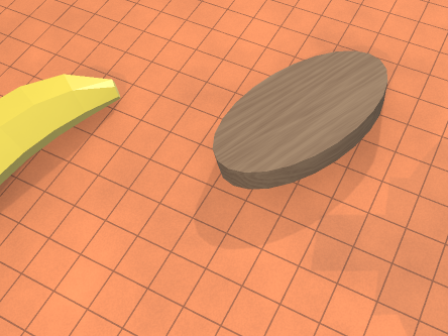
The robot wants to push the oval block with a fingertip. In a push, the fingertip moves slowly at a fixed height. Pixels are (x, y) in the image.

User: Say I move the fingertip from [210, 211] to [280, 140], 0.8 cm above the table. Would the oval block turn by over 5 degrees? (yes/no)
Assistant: no
